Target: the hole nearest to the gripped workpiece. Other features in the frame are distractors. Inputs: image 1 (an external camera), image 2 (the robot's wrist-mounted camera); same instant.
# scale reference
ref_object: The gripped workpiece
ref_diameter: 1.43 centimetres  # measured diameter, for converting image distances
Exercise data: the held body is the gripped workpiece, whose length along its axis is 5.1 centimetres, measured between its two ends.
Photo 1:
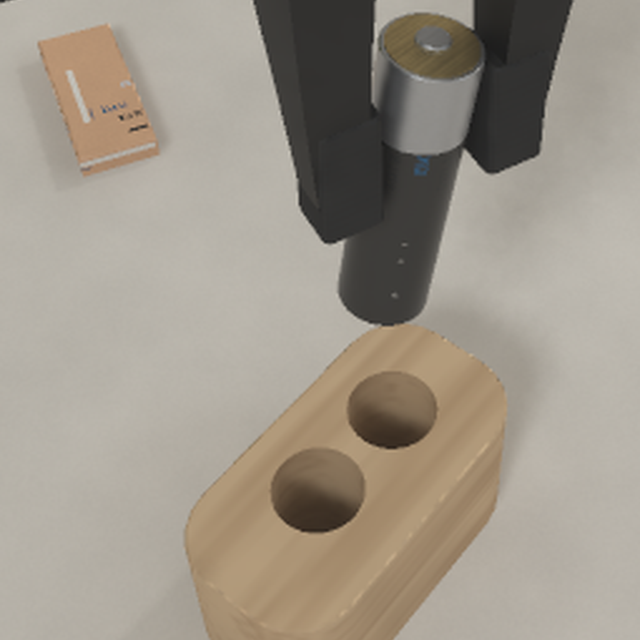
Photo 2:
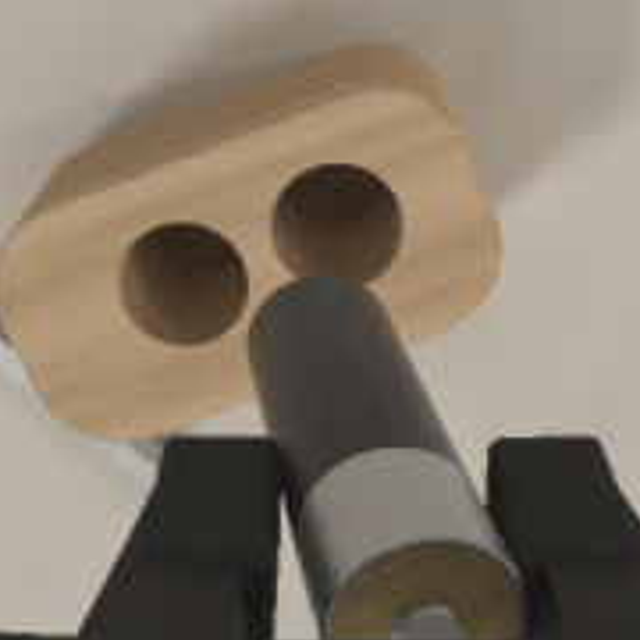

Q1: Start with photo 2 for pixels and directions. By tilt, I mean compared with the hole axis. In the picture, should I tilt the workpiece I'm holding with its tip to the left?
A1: No

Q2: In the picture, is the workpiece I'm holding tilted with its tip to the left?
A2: Yes

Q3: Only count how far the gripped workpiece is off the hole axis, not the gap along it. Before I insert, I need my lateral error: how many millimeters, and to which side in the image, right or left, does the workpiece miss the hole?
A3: 2 mm, left

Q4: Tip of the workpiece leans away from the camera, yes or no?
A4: No

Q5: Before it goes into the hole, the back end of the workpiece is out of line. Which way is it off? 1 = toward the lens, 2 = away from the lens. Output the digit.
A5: 2
